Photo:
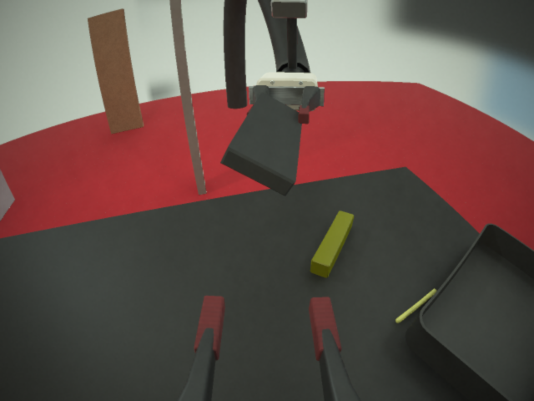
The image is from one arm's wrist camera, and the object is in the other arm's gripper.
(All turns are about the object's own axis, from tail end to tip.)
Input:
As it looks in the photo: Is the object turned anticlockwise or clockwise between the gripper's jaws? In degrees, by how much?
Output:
Clockwise, 29°
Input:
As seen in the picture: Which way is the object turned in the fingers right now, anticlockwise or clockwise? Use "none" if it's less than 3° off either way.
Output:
Clockwise
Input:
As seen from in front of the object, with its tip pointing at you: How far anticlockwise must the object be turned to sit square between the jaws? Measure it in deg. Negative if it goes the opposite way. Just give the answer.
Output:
29
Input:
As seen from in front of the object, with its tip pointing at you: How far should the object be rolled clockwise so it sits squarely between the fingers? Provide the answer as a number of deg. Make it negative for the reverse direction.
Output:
-29
